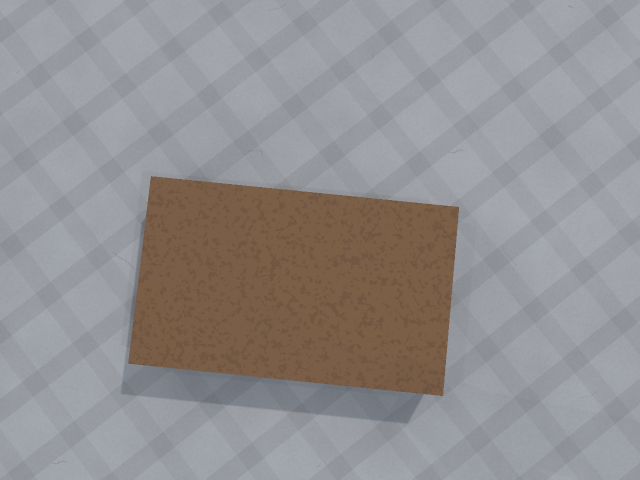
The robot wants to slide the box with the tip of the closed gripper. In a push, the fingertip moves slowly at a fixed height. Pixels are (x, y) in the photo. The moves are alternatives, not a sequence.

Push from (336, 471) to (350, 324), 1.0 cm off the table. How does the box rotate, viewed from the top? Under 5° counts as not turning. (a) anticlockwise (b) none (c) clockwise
a

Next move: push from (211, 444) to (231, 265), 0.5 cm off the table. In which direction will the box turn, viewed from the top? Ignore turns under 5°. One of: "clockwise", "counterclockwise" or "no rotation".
clockwise

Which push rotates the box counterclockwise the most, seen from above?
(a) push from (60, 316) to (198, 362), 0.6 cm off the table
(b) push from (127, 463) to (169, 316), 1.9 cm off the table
(a)

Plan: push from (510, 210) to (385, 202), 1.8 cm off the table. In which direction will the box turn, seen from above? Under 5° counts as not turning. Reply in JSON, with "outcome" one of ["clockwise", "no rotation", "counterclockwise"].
{"outcome": "counterclockwise"}

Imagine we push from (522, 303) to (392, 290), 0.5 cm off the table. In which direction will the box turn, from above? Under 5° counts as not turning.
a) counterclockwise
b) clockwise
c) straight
c

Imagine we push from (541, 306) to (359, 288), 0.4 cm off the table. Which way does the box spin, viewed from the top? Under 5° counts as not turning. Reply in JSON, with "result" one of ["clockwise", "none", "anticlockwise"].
{"result": "none"}

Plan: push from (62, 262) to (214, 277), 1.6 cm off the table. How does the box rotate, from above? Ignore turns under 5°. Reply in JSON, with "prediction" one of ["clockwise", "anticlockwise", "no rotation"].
{"prediction": "no rotation"}

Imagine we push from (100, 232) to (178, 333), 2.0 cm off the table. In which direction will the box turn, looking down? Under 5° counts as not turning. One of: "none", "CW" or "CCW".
CCW
